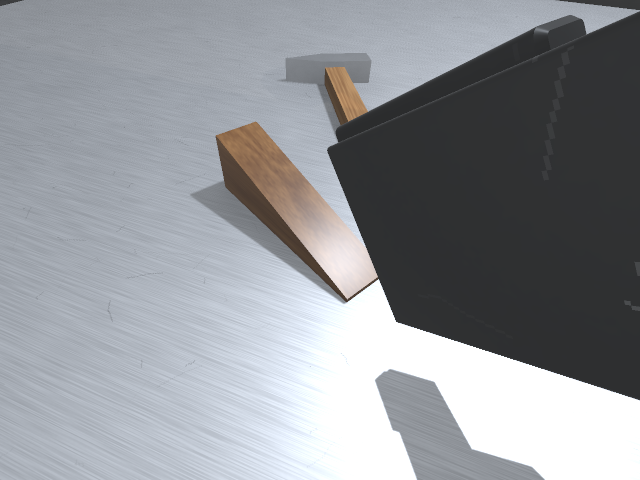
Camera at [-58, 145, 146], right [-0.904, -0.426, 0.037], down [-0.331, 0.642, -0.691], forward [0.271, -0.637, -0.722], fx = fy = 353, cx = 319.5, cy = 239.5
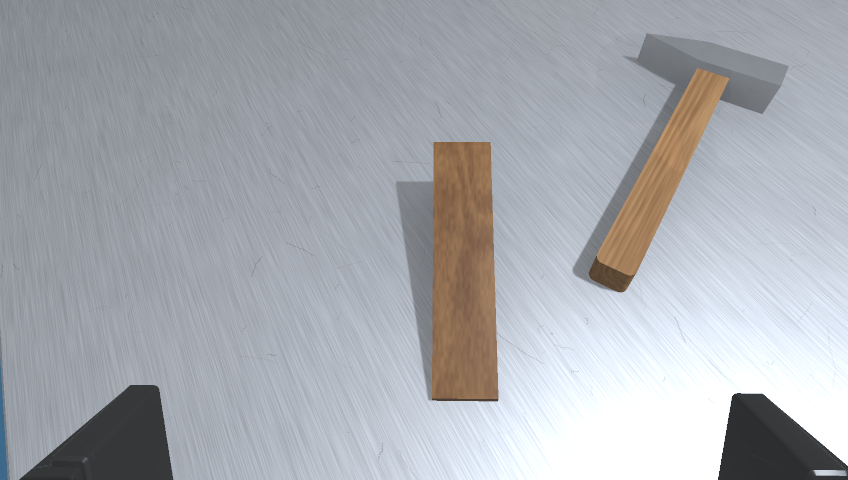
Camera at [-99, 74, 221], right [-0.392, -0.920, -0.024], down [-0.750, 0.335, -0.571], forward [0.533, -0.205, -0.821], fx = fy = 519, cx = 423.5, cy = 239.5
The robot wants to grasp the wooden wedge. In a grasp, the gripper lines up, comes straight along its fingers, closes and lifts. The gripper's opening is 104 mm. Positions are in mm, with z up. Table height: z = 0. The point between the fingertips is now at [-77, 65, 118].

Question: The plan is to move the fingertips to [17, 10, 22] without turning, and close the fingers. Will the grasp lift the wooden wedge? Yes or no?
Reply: Yes
